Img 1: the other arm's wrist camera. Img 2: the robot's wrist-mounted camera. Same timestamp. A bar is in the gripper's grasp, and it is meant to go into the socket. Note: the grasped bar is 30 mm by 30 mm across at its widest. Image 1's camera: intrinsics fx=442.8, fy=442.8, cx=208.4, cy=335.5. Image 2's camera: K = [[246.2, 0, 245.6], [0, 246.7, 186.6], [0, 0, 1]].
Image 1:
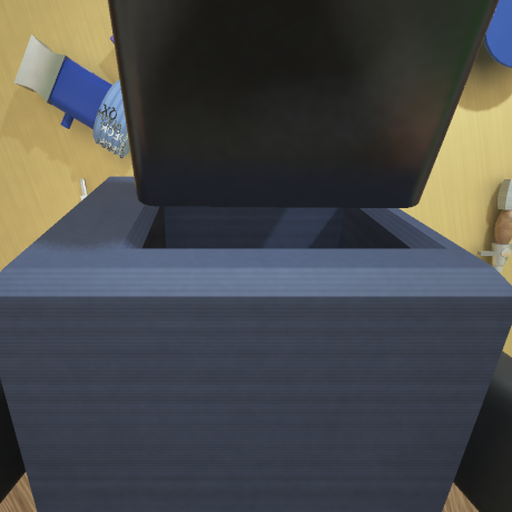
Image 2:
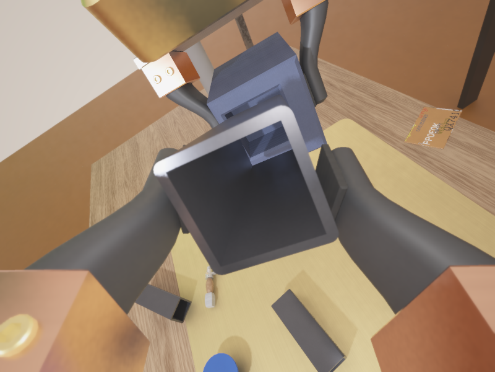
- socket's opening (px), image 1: x=265, y=209
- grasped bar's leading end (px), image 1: x=269, y=139
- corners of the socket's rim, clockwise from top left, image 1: x=163, y=188, x=347, y=188, x=426, y=244, x=136, y=244
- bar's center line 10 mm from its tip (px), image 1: x=278, y=48
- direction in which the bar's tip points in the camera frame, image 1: [0.01, 0.65, 0.76]
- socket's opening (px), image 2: x=263, y=127
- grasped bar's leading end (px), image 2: x=264, y=134
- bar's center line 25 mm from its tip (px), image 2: x=261, y=145
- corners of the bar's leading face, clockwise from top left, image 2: x=225, y=119, x=280, y=92, x=302, y=149, x=250, y=171
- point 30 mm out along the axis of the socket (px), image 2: x=269, y=157
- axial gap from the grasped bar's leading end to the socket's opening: 8.8 mm
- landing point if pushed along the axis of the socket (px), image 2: x=263, y=126
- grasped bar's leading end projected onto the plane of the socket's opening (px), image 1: x=265, y=210

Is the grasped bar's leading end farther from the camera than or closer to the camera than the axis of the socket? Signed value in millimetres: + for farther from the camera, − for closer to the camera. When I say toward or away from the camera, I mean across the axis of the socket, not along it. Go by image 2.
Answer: -0.1

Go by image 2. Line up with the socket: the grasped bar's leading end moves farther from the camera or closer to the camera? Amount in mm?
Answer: 0.1 mm farther

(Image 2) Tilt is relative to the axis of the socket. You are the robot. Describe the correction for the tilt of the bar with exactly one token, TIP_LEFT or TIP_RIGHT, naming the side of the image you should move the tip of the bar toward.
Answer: TIP_LEFT

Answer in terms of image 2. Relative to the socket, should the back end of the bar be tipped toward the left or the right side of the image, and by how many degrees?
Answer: Toward the right side, 4 degrees

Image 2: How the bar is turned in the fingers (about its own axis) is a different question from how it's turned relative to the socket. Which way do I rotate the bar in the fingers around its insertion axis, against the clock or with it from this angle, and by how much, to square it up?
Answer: With the clock, 25°

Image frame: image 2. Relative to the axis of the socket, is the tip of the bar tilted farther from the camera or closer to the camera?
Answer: farther

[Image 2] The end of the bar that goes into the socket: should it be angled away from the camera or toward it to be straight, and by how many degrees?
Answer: Toward the camera, 20°

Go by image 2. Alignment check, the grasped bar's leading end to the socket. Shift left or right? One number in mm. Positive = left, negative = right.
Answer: 0.0
